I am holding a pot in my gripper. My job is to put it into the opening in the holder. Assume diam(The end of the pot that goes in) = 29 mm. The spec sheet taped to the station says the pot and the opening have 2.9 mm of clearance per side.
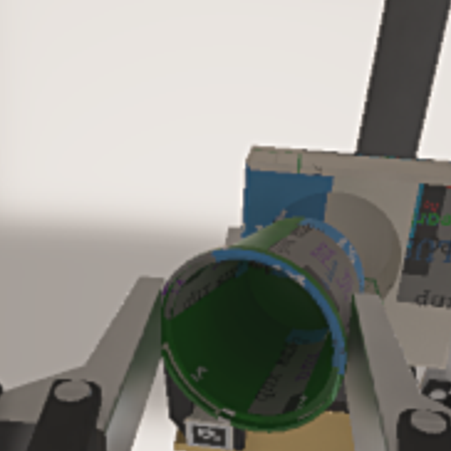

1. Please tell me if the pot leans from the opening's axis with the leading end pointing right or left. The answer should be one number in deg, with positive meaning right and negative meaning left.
+16
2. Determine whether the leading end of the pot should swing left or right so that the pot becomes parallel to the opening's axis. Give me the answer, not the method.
left
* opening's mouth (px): (329, 260)
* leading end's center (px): (302, 277)
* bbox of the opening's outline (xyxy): [260, 191, 401, 322]
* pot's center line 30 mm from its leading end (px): (257, 330)
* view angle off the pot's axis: 27 degrees
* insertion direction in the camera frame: [0.11, -0.45, 0.89]
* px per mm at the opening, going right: 4.1
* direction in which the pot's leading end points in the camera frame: [0.39, -0.41, 0.82]
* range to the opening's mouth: 15.3 cm
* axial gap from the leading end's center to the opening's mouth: 9.7 mm
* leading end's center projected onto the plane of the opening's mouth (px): (302, 262)
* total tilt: 17 degrees
